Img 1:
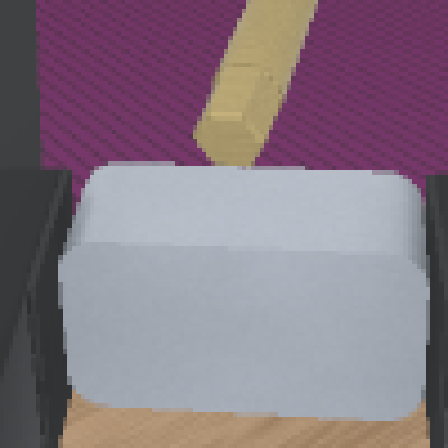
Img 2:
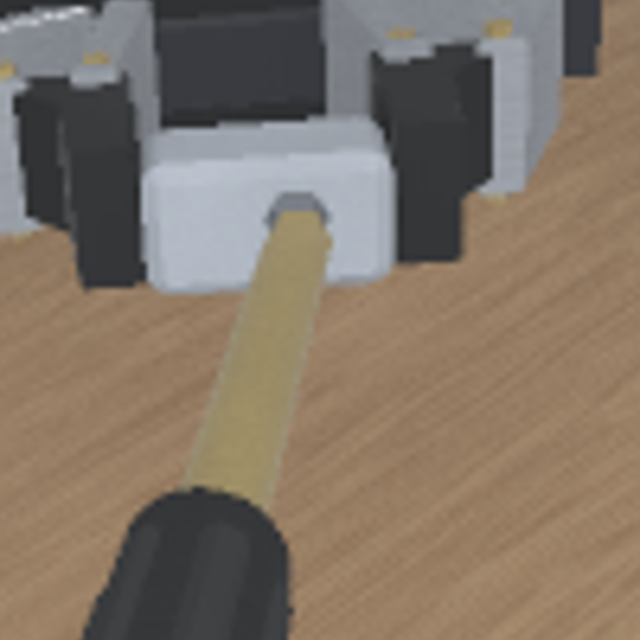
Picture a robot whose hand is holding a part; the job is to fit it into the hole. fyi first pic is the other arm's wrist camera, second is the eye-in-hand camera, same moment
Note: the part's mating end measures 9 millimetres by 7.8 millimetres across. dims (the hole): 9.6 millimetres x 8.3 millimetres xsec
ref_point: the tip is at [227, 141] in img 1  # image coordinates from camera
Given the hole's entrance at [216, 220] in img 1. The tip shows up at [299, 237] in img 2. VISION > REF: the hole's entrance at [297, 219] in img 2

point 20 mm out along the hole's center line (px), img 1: [233, 122]
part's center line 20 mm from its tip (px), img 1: [264, 50]
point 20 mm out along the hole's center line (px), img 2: [305, 279]
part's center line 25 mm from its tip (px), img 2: [279, 307]
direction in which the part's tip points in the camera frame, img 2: [0.18, -0.41, 0.89]
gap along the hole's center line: 11.9 mm
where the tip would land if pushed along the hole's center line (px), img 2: [295, 203]
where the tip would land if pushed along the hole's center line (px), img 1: [217, 201]
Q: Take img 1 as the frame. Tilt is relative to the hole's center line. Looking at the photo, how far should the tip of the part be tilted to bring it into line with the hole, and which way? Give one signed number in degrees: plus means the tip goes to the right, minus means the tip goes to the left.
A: 8°
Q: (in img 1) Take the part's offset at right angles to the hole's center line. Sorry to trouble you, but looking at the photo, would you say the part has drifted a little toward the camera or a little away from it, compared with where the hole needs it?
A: toward
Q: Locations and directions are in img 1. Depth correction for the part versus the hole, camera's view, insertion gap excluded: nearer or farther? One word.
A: farther
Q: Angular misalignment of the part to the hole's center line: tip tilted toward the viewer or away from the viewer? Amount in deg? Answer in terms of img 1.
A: 6° away
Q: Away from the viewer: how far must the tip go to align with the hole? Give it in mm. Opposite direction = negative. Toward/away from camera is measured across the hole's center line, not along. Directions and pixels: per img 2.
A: +2.4
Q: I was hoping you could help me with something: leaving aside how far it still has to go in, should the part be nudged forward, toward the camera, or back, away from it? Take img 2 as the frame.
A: back
